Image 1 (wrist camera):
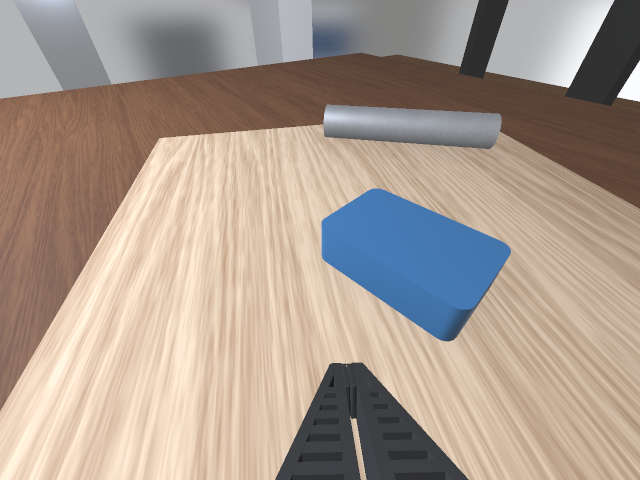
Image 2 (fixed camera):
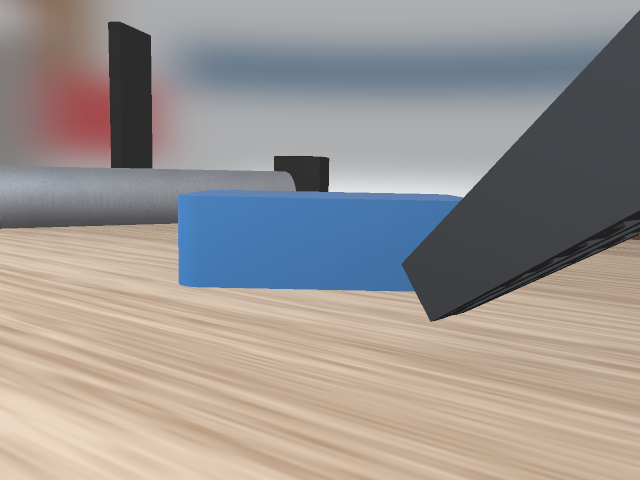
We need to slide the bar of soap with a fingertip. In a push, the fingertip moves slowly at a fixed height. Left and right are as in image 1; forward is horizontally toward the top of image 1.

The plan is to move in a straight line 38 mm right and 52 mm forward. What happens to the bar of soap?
It slides, and turns counterclockwise by about 15° (seen from above).

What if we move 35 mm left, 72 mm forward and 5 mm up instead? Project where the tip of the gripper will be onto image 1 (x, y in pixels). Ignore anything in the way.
(278, 247)

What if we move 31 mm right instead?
(423, 377)
